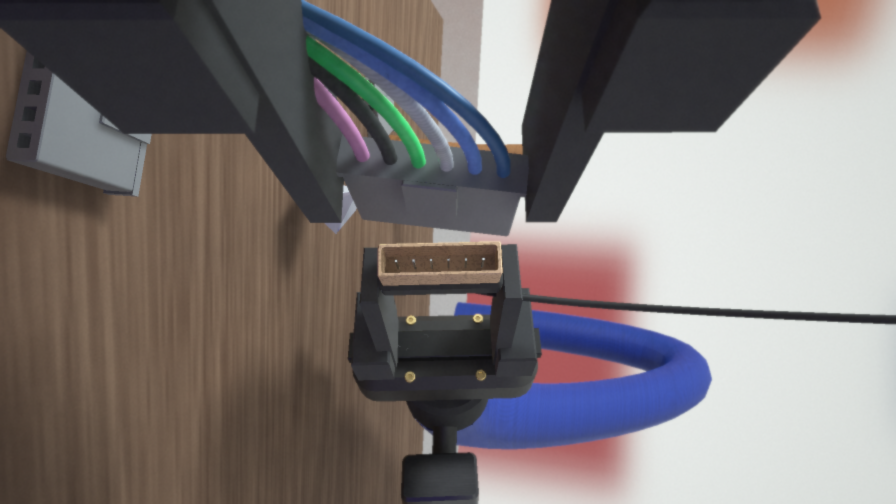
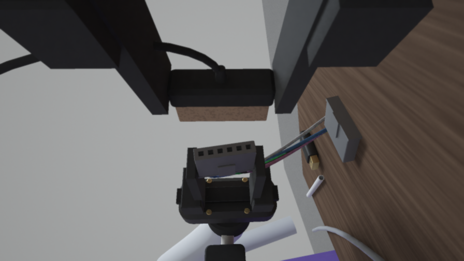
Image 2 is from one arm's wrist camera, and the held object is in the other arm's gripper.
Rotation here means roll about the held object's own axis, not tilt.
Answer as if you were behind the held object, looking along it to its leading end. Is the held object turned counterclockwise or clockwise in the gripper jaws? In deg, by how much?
Clockwise, 7 deg
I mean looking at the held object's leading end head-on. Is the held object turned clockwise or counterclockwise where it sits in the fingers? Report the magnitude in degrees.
Counterclockwise, 7 deg
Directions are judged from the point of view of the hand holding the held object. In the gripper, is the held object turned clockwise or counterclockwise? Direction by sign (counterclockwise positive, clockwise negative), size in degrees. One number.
-7
